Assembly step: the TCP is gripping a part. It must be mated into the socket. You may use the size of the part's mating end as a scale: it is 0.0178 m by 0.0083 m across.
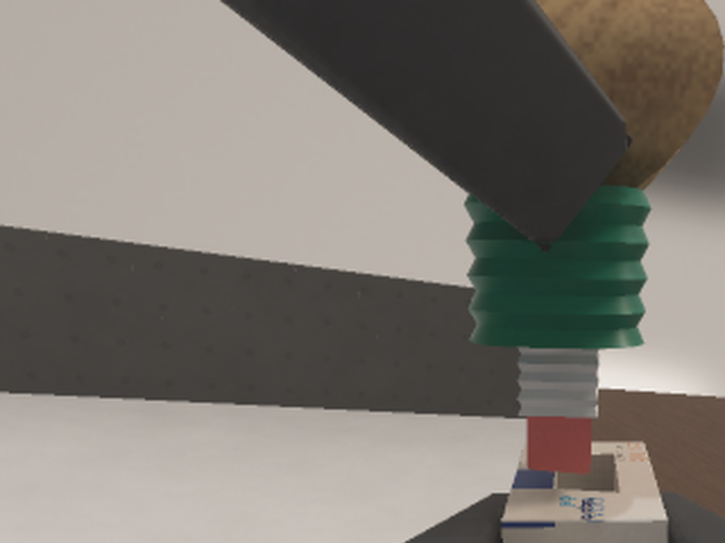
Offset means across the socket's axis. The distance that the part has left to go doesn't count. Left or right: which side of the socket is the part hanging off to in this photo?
left
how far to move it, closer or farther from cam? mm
farther, 3.1 mm
